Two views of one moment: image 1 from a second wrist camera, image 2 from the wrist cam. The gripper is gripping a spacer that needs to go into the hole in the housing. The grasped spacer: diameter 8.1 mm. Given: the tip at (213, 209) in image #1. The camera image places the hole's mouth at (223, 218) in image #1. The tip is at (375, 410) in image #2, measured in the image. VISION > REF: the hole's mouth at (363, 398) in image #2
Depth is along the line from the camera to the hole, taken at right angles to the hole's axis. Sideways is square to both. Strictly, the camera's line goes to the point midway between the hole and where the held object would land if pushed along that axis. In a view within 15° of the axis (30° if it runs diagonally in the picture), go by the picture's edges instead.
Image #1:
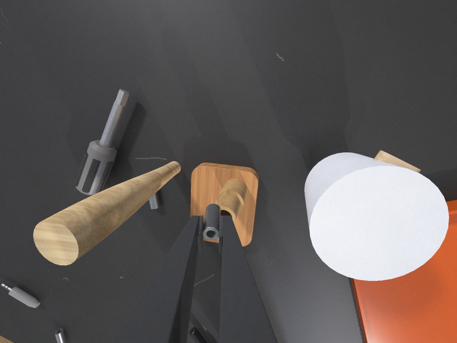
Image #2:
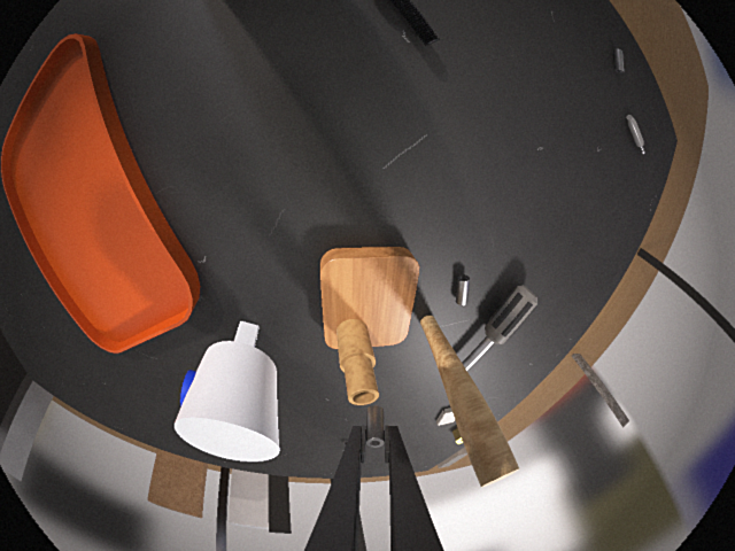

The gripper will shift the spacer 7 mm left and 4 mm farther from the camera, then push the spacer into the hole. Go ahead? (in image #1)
Not yet. That move goes the wrong way. Tilt the spacer's rear end 14 degrees left and 6 degrees closer to the camera, pivoting on its tip. Move the spacer 7 mm right and 4 mm farther from the camera. Then slide it straight in.
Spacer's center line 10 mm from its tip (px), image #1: (212, 221)
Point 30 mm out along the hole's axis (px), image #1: (210, 249)
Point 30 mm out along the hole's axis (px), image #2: (375, 457)
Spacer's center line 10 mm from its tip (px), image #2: (375, 427)
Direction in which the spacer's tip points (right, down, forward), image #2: [0.02, -0.36, 0.93]
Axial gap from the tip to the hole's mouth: 4 mm
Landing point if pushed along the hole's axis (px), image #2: (373, 403)
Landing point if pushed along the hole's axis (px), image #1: (215, 206)
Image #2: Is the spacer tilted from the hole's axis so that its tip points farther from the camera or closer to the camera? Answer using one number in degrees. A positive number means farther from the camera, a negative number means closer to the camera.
12
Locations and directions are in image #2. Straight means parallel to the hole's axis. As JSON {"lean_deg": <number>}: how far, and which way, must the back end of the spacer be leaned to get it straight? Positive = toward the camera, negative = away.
{"lean_deg": -12}
